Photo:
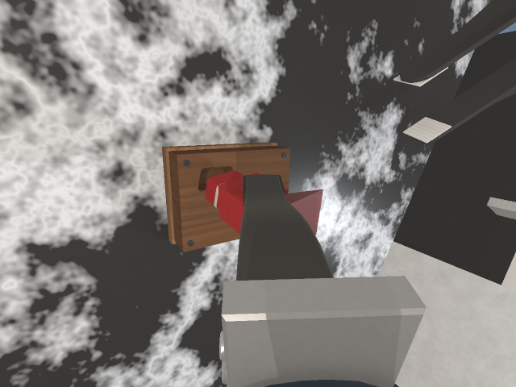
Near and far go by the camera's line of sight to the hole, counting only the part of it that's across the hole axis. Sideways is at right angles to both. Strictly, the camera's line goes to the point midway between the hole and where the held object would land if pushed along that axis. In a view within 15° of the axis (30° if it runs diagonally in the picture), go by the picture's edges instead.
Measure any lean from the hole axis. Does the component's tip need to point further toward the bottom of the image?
Yes
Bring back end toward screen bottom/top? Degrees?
Toward screen top, 6°
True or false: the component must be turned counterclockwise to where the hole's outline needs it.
False
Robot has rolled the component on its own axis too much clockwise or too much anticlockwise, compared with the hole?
anticlockwise
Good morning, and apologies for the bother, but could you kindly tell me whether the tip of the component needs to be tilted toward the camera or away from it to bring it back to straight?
Away
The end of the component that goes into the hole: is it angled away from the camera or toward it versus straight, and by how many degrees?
Toward the camera, 13°
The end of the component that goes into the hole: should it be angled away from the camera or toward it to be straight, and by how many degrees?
Away from the camera, 13°
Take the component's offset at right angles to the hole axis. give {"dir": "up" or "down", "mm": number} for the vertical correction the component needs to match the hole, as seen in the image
{"dir": "up", "mm": 2}
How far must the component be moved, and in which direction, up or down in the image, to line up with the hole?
2 mm up
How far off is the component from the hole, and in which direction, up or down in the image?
2 mm down
